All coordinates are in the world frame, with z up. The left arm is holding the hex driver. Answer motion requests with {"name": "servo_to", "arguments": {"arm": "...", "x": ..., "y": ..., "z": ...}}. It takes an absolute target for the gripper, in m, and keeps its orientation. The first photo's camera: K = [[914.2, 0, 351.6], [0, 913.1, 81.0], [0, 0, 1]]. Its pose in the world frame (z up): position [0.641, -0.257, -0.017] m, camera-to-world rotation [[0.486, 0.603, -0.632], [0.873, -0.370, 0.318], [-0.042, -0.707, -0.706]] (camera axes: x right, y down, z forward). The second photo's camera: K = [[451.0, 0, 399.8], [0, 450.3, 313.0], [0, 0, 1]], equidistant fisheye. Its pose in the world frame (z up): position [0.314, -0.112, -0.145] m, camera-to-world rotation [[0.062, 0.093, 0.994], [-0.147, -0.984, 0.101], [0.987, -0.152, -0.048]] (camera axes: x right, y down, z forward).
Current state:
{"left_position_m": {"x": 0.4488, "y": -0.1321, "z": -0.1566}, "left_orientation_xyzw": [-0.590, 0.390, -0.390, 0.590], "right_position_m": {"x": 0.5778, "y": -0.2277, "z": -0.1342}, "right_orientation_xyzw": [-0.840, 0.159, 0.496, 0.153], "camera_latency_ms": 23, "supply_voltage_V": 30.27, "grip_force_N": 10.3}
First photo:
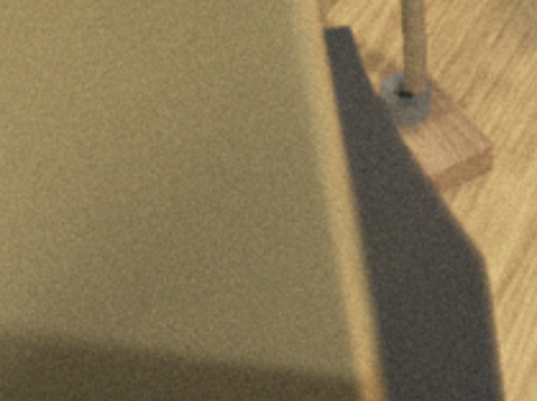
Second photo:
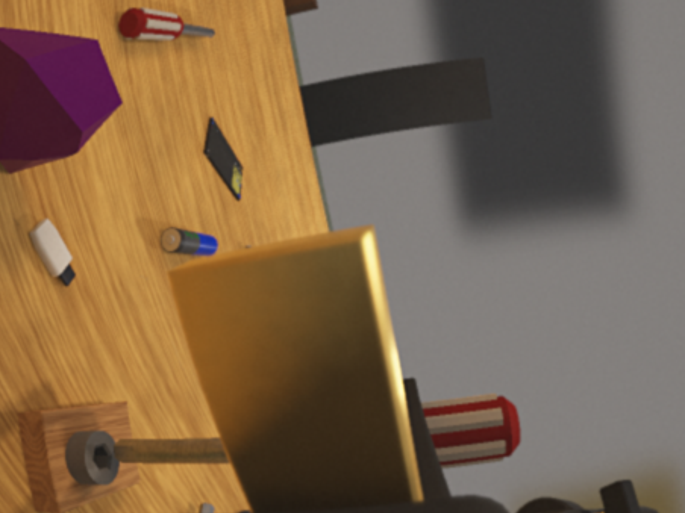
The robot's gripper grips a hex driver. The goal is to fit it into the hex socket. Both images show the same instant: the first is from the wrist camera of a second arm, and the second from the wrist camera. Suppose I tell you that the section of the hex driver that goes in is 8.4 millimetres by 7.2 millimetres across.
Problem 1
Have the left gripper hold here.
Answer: {"name": "servo_to", "arguments": {"arm": "left", "x": 0.4488, "y": -0.1321, "z": -0.1566}}
